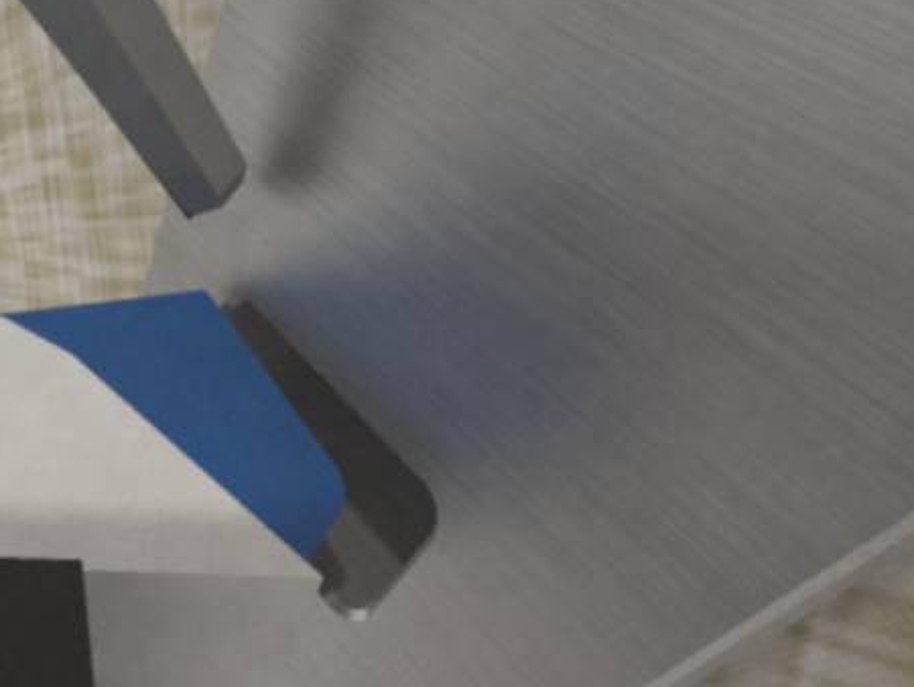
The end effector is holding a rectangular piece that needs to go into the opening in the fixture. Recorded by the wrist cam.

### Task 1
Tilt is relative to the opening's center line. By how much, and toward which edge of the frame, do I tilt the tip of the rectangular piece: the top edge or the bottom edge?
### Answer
7° toward the top edge

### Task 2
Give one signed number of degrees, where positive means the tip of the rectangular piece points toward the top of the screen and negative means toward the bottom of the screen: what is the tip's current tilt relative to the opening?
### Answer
-7

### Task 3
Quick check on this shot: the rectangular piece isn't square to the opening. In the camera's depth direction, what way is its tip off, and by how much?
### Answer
Toward the camera, 3°

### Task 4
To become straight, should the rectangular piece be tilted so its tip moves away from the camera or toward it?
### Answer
It should be tilted so its tip moves away from the camera.

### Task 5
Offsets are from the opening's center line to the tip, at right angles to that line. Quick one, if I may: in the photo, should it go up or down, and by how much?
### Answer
Down, 4.2 mm

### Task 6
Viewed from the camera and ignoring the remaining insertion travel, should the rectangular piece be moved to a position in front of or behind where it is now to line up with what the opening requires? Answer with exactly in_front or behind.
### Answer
in_front

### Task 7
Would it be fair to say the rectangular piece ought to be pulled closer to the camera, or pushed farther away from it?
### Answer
pulled
